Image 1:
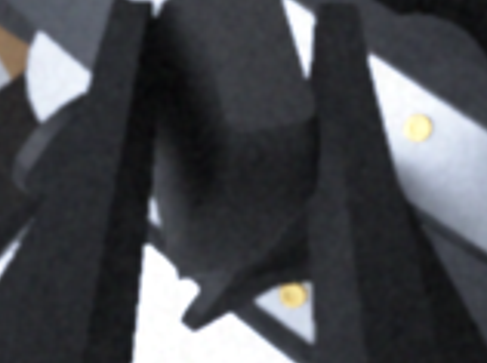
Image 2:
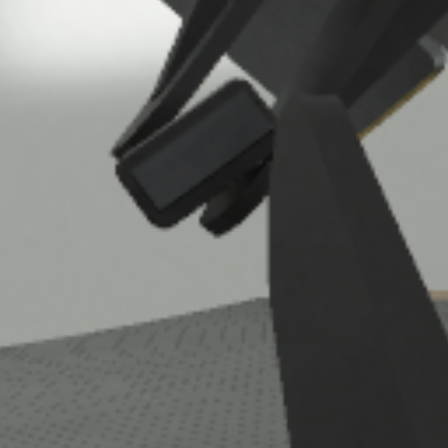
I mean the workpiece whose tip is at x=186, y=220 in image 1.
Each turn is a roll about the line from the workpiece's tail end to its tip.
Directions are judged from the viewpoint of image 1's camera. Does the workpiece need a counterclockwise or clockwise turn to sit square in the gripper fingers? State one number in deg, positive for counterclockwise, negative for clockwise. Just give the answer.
-15

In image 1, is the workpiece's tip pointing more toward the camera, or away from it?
Away

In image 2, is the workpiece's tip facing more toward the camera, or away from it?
Toward
